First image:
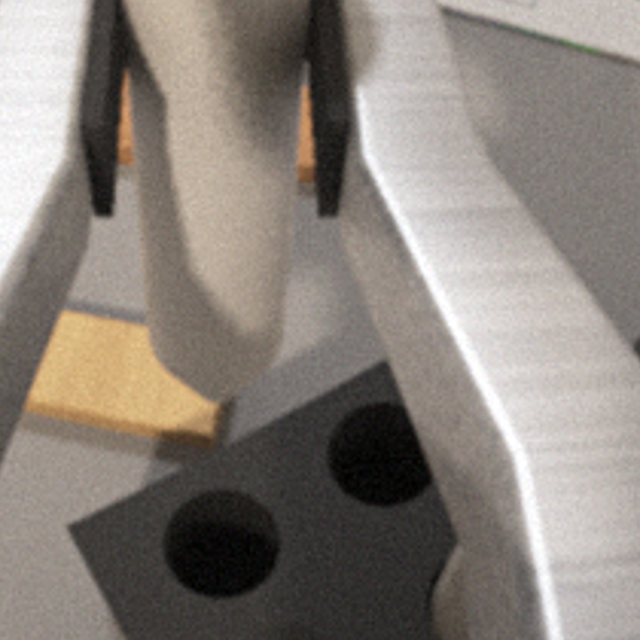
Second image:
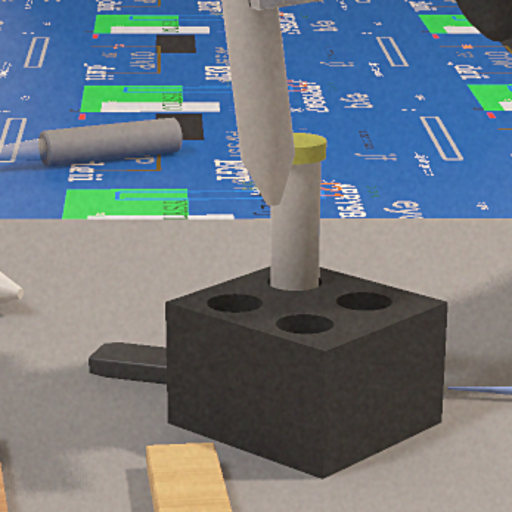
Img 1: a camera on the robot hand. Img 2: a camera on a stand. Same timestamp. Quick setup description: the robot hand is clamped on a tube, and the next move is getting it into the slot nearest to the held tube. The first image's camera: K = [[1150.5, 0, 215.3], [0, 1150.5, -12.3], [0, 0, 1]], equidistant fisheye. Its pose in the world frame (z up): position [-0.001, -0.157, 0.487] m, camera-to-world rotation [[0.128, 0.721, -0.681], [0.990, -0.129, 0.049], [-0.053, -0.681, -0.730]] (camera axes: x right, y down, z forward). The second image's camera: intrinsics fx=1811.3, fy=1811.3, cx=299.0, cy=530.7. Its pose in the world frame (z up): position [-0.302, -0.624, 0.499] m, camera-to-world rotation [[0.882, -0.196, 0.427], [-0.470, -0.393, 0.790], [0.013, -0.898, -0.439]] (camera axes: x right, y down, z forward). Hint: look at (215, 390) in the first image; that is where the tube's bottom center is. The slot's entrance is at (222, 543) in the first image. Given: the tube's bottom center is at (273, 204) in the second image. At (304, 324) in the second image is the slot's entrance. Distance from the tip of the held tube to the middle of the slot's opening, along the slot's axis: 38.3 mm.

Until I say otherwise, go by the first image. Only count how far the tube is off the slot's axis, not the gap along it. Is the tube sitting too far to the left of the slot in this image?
No
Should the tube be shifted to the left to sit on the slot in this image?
Yes
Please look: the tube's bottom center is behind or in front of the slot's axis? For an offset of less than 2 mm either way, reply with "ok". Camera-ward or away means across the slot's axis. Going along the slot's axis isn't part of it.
Behind
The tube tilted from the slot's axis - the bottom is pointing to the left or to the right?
Left
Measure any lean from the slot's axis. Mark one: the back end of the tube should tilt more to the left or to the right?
left
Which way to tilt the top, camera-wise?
Toward the camera.
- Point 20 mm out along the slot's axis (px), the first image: (215, 506)
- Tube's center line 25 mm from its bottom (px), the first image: (215, 280)
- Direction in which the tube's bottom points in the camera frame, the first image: [0.00, 0.76, 0.65]
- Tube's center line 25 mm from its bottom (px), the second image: (263, 120)
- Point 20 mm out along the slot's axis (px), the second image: (305, 261)
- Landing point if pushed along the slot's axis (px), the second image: (273, 326)
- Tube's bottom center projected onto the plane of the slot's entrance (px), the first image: (228, 483)
